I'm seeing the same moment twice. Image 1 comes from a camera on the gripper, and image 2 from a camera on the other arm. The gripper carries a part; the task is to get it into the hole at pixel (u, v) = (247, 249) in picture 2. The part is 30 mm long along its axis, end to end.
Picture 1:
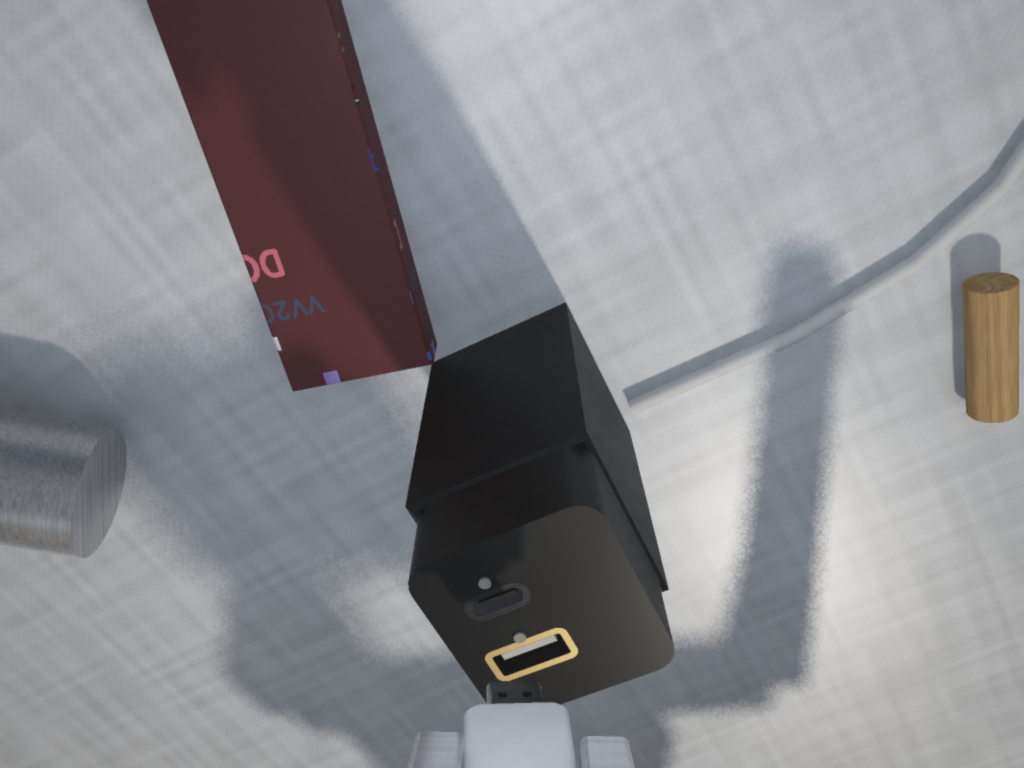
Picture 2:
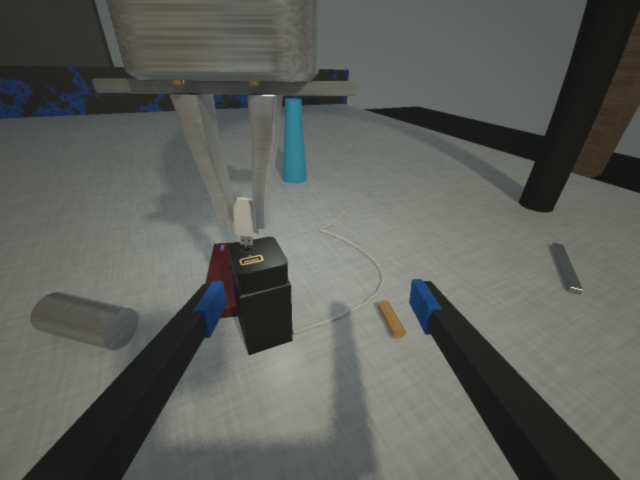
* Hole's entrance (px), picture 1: (497, 601)
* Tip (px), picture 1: (513, 686)
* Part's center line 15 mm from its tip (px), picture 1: (519, 761)
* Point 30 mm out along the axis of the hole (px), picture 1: (494, 764)
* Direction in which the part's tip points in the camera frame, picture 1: [-0.05, -0.34, 0.94]
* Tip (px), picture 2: (246, 244)
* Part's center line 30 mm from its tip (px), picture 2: (245, 199)
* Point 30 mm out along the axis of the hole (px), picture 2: (242, 210)
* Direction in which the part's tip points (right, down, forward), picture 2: [-0.08, 0.90, 0.43]
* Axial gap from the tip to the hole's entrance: 10 mm
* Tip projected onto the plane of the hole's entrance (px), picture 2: (248, 256)
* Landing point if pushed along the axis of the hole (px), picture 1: (513, 639)
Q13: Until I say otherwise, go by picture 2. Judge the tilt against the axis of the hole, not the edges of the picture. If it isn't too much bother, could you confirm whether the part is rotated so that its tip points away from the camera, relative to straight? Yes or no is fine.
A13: No
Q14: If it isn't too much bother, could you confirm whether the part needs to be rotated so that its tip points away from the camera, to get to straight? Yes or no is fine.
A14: Yes
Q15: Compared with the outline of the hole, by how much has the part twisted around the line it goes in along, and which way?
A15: Clockwise, 27°.
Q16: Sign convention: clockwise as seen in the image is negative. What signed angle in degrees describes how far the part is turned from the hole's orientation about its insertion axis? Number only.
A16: -27
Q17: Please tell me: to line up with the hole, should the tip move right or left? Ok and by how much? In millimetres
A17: 0 mm
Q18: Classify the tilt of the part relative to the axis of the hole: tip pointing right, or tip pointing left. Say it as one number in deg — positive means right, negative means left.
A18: -5
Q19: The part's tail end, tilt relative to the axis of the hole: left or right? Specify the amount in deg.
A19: Right, 5 degrees
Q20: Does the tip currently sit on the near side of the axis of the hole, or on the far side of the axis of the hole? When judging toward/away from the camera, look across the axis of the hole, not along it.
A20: Near side
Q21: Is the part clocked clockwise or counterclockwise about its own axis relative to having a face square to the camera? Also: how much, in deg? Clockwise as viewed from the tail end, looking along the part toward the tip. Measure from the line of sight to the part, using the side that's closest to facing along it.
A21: Can't tell exactly from this view: somewhere between 21 degrees clockwise and 14 degrees counterclockwise. I'd look again from closer, or from another side.
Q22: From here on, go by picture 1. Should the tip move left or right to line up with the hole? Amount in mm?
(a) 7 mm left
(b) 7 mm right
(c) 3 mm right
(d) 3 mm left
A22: d
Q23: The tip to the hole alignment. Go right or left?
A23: Left
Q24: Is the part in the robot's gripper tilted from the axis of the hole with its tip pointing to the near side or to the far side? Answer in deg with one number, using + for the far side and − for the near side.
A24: +7
